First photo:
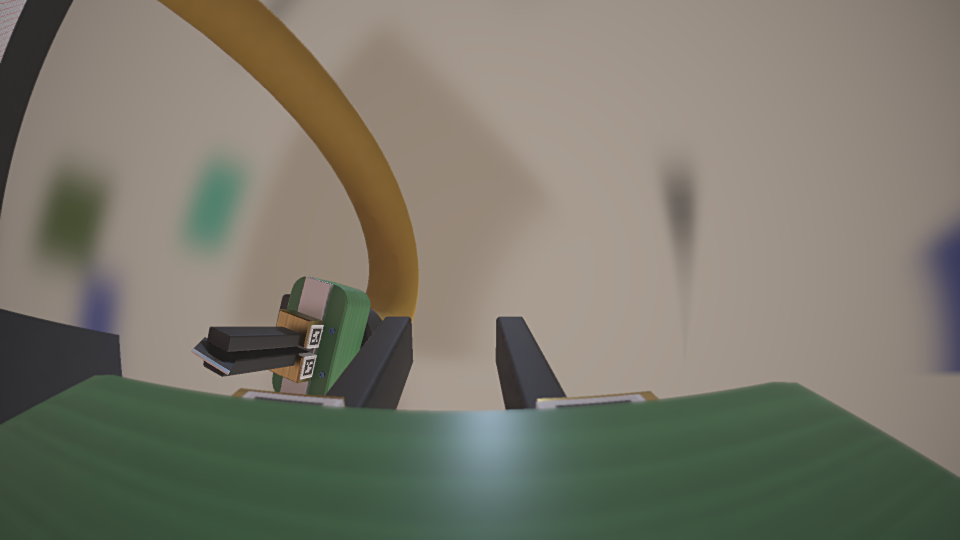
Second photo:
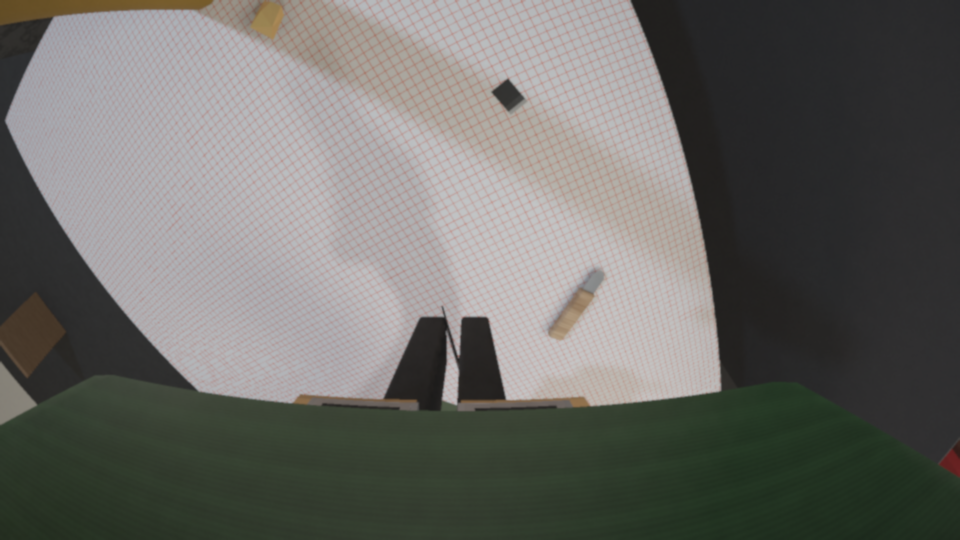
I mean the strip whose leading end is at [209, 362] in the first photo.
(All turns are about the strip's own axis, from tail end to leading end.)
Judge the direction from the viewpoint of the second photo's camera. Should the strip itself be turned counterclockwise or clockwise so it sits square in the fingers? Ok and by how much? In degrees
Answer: Clockwise, 16°

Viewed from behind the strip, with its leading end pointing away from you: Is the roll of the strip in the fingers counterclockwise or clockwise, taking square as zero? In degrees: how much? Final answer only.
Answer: Counterclockwise, 16°
